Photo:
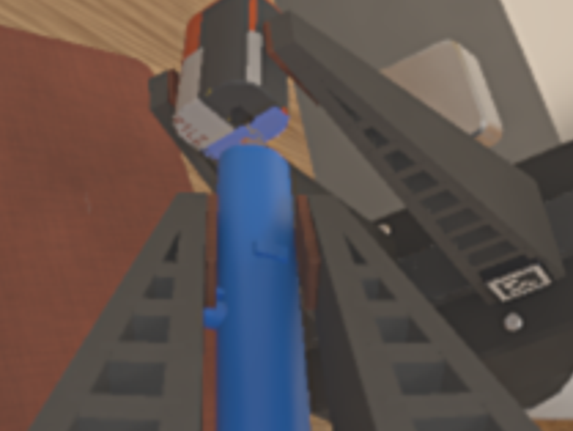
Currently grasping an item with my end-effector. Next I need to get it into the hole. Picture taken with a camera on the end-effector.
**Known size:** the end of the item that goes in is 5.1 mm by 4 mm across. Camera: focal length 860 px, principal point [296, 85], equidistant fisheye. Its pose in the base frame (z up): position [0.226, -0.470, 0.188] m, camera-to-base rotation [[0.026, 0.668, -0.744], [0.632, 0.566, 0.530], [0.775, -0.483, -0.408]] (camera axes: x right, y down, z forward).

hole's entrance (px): [241, 116]
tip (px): [252, 145]
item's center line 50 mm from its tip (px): [261, 379]
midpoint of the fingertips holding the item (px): [256, 217]
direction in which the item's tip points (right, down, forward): [-0.06, -0.58, 0.81]
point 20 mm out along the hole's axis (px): [238, 198]
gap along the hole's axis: 10 mm
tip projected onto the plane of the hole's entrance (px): [254, 105]
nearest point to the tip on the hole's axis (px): [240, 155]
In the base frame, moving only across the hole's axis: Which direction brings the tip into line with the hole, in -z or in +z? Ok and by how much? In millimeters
-z, 4 mm
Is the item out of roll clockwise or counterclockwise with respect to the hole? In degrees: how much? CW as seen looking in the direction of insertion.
Can't tell exactly from this view: probably between 18.0° counterclockwise and 52.0° counterclockwise. A closer look or another angle would help.
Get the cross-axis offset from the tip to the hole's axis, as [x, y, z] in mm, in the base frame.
[-0.1, 0.6, -3.5]
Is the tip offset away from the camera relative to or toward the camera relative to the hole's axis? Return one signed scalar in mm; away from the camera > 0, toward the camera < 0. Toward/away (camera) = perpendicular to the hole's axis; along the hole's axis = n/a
-3
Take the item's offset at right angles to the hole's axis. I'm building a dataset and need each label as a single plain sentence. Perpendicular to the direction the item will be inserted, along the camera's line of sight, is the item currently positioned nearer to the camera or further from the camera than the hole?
It is positioned nearer to the camera.
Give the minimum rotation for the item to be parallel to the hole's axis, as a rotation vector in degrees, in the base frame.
[0, 7, 4]
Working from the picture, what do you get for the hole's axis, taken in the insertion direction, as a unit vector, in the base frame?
[-1.00, -0.01, 0.02]
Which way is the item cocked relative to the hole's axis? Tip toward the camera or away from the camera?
away
